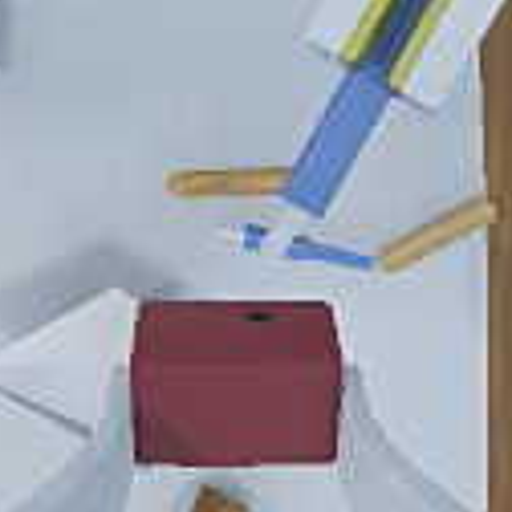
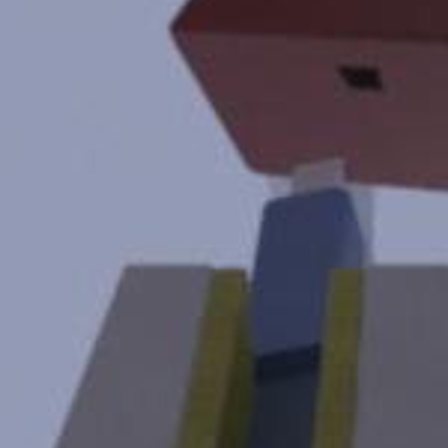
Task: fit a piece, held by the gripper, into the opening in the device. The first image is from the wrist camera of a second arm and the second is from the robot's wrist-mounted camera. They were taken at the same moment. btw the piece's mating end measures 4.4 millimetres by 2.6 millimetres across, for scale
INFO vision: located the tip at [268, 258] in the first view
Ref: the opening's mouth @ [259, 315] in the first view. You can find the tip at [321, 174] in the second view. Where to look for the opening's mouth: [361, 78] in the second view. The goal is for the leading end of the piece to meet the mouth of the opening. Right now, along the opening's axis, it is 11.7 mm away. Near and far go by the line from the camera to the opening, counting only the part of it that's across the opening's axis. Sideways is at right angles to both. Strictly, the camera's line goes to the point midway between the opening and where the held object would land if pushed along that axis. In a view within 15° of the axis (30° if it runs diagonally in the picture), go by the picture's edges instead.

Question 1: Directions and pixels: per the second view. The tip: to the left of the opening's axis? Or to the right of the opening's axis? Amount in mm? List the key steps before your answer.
Tip at [321, 174], opening at [361, 78]
Gap along the axis ≈ 11.7 mm
Pushed straight in, it lands at [375, 84]
Its miss has a component of 14.5 px to the right
Scale that way ≈ 10.54 px/mm
Offset = 14.5 / 10.54 = 1.4 mm
=> 1.4 mm right
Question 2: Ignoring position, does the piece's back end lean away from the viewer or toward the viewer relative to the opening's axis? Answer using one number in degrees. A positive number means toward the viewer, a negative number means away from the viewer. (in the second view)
+32
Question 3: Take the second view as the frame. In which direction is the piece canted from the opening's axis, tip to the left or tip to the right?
Left
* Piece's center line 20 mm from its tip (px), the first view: [327, 155]
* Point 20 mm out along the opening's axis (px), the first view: [261, 212]
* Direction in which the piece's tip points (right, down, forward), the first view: [-0.49, 0.87, 0.09]
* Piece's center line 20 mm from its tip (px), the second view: [307, 289]
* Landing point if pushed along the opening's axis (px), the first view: [267, 317]
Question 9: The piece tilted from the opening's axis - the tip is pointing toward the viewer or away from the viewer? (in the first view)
Toward
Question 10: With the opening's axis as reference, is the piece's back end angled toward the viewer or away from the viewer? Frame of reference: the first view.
Away
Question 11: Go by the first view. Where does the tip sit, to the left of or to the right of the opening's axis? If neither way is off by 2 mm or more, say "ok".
ok
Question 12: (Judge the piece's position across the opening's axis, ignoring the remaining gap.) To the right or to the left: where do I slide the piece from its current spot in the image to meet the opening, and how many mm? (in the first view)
To the left, 1.3 mm
